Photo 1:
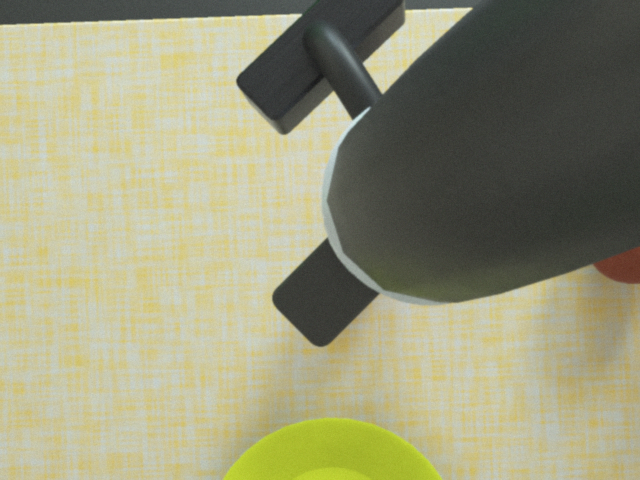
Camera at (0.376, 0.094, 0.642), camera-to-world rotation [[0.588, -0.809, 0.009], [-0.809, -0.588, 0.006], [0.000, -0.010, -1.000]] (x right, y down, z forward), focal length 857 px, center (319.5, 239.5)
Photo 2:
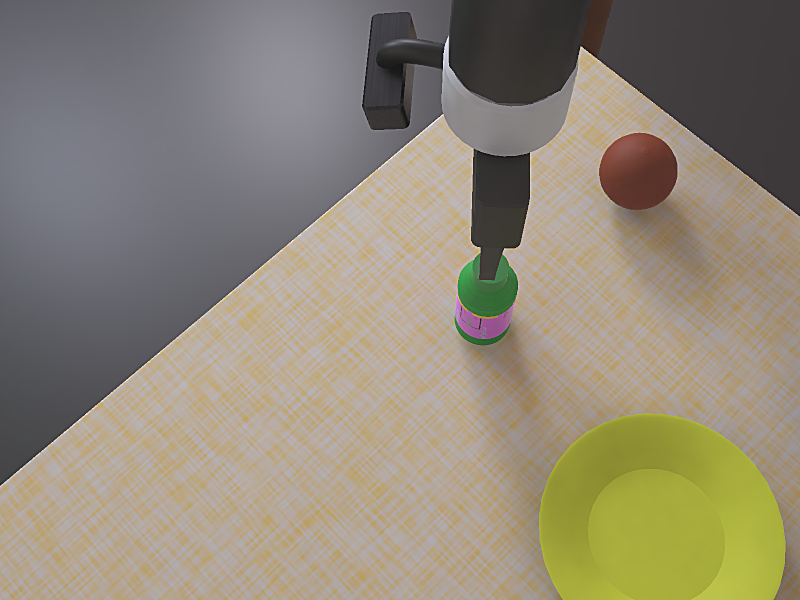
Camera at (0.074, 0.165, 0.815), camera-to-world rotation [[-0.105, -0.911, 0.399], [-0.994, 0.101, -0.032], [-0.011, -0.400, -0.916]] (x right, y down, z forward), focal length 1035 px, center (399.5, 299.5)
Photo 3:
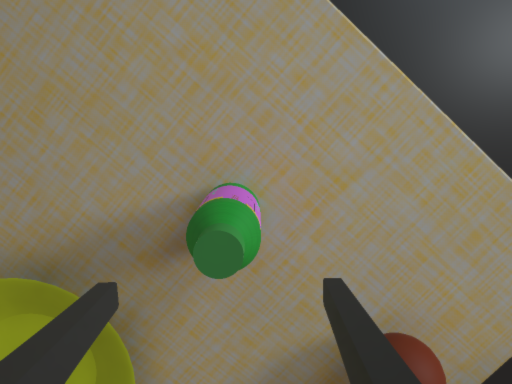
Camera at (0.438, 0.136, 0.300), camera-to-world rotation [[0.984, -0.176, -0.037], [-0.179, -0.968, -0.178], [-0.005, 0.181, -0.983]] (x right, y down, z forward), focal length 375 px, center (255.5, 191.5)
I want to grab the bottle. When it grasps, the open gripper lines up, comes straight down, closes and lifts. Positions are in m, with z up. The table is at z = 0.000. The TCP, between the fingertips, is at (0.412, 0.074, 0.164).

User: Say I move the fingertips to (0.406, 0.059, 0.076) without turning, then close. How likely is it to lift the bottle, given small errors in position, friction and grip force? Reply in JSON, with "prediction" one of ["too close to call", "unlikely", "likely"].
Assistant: {"prediction": "too close to call"}

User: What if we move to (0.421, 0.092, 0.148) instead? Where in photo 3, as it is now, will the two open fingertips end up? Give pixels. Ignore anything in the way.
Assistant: (142, 234) and (332, 231)

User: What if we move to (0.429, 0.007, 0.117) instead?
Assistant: (211, 364) and (358, 362)

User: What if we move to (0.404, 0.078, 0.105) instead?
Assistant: (141, 241) and (288, 238)

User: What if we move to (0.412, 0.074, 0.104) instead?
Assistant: (158, 244) and (304, 241)

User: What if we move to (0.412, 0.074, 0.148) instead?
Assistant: (131, 277) and (316, 274)

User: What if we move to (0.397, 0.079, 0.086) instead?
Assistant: (140, 231) and (275, 229)

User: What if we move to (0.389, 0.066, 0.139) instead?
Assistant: (94, 293) and (268, 290)
